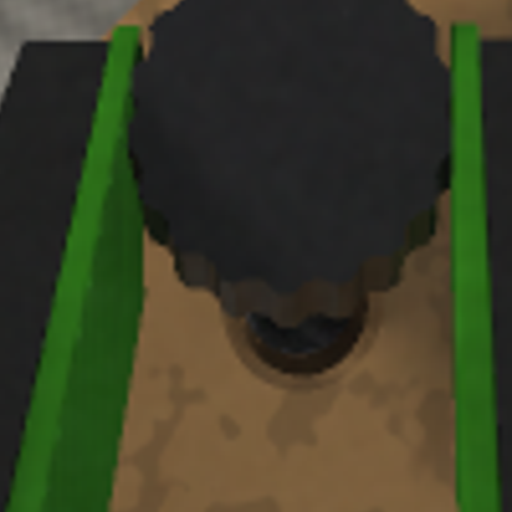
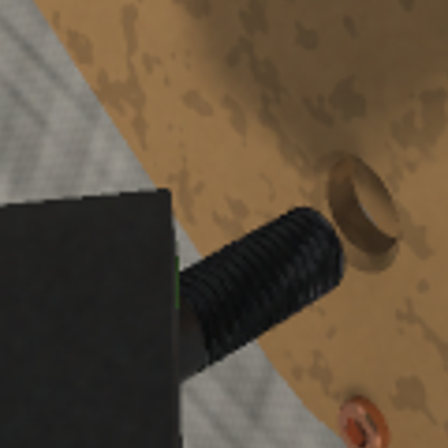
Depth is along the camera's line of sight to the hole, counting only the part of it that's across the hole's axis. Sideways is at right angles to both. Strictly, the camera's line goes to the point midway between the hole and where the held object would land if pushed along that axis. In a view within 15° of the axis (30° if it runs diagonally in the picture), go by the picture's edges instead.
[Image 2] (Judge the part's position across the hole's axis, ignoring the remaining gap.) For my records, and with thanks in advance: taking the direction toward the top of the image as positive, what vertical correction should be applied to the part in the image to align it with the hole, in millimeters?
+0.7 mm

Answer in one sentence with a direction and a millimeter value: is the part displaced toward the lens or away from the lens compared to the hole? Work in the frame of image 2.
It is displaced 0.9 mm toward the lens.
